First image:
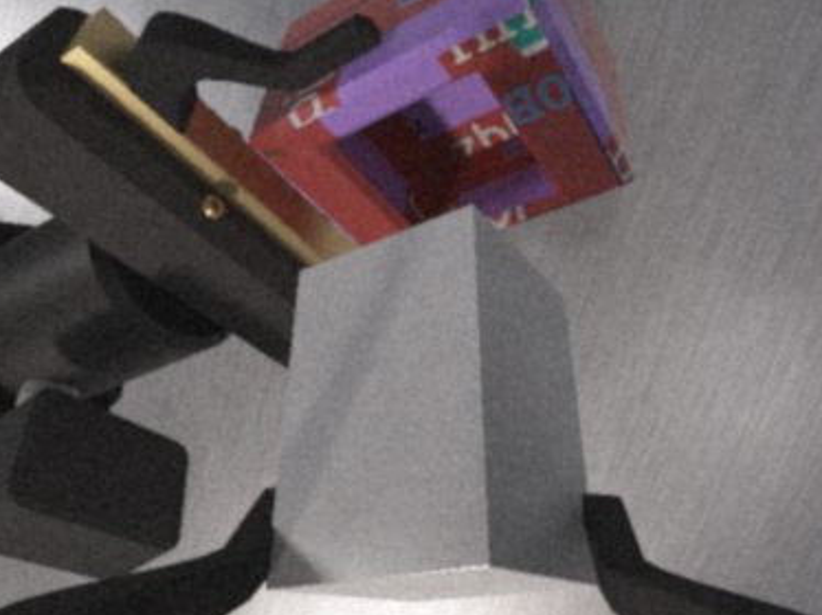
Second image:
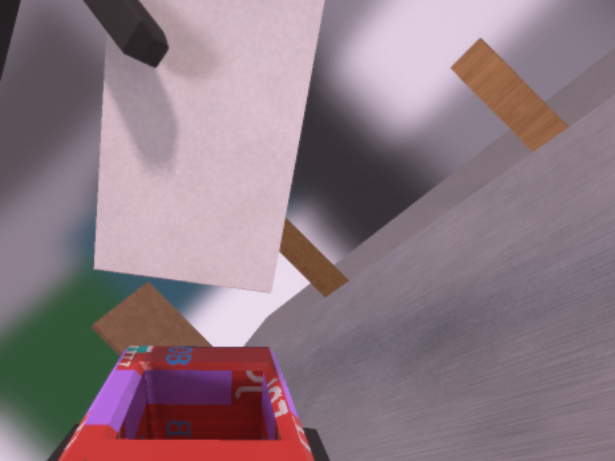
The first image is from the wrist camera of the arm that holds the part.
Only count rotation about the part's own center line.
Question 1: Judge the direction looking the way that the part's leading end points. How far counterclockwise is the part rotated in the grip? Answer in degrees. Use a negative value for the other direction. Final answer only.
29.0
